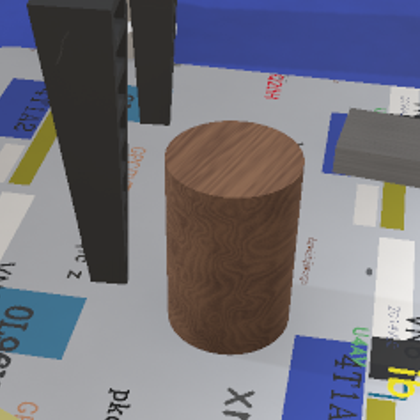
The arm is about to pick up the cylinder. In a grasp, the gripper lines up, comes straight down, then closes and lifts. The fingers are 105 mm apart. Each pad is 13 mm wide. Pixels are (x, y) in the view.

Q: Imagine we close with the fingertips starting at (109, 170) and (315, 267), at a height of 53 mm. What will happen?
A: It's held firmly, and lifts cleanly.
